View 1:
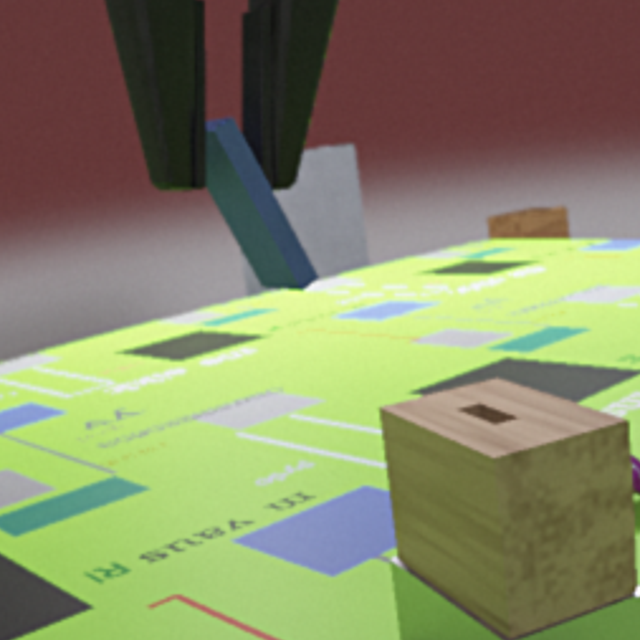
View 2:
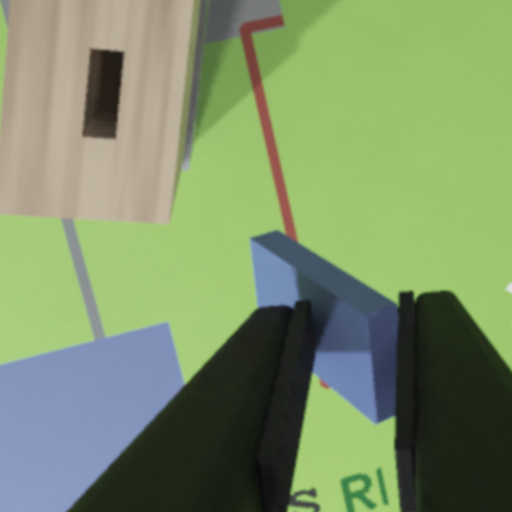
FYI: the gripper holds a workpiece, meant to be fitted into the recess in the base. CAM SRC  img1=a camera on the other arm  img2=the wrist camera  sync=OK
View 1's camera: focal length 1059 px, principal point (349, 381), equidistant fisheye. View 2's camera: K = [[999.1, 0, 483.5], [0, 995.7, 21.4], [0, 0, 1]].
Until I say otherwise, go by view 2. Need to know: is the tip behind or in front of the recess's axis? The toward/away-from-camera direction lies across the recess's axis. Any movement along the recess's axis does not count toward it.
Behind
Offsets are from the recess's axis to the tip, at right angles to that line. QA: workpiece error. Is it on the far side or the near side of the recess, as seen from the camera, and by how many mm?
Far side, 17 mm
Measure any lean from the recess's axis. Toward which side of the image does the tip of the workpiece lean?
Left
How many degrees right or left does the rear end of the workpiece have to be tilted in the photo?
22° left.
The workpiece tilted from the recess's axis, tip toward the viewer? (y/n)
No
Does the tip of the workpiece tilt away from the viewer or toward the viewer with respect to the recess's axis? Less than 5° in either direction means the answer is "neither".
Away
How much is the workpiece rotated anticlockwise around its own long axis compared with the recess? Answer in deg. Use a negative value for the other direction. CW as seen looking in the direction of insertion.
+12
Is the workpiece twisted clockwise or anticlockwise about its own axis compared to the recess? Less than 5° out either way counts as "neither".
Anticlockwise
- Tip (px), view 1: (290, 283)
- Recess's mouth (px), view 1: (487, 413)
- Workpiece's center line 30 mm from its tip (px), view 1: (223, 161)
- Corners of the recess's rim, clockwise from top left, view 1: (455, 409), (479, 403), (520, 418), (495, 424)
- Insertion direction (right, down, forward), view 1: [0.13, 0.97, 0.23]
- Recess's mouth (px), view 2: (103, 94)
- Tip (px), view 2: (268, 278)
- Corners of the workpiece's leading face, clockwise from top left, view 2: (248, 237), (276, 229), (287, 318), (259, 328)
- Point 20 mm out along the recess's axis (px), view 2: (85, 123)
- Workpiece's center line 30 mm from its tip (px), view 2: (356, 342)
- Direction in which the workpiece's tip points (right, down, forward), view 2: [-0.59, -0.10, 0.80]
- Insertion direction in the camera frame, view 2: [-0.22, -0.17, 0.96]
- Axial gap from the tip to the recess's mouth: 32 mm
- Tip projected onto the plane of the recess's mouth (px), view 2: (266, 210)
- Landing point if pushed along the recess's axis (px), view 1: (311, 427)
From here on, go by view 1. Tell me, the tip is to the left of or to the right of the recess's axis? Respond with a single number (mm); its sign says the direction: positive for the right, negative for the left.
-38
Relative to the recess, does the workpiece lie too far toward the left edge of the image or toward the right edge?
It lies too far toward the left edge.
